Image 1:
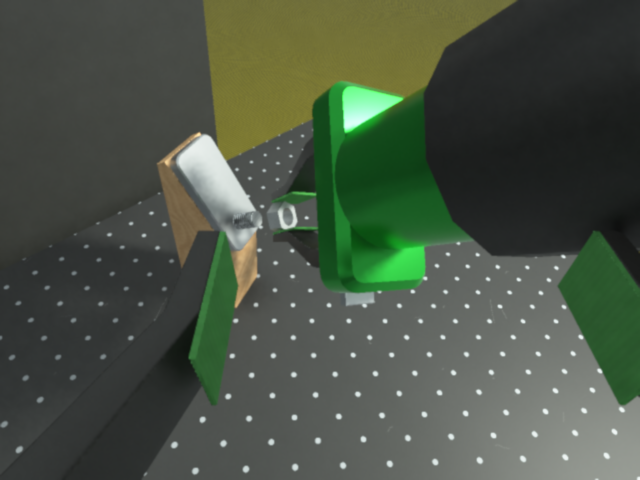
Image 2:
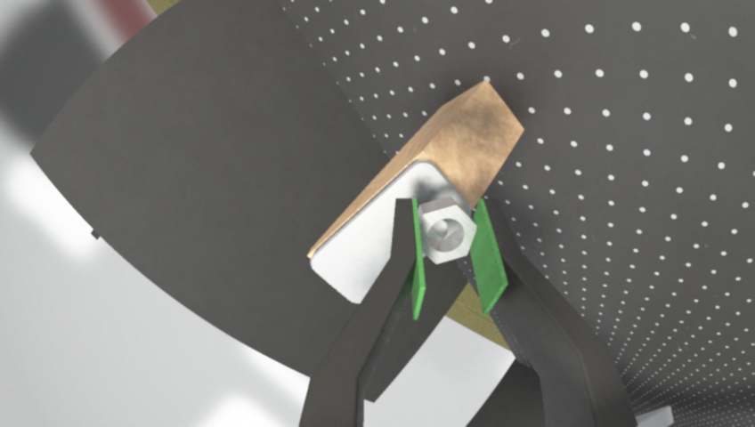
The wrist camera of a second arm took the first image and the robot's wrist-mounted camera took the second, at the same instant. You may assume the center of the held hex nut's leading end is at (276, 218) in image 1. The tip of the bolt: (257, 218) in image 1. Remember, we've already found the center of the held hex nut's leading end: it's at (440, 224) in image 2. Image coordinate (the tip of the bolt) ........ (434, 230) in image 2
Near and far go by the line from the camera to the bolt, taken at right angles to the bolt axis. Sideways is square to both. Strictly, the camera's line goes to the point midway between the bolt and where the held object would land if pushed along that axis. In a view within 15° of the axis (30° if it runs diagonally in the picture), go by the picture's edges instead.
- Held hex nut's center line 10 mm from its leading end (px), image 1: (287, 216)
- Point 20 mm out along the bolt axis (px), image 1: (279, 215)
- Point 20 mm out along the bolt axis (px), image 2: (442, 253)
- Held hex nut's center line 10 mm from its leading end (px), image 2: (446, 235)
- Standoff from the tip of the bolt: 11.3 mm
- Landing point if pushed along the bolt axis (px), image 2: (435, 213)
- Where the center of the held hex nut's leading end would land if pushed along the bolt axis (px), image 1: (264, 220)
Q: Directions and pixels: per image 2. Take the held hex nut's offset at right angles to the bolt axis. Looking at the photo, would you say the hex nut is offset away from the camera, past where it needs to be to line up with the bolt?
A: No
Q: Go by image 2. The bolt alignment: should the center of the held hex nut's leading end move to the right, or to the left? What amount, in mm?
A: Left, 3.4 mm
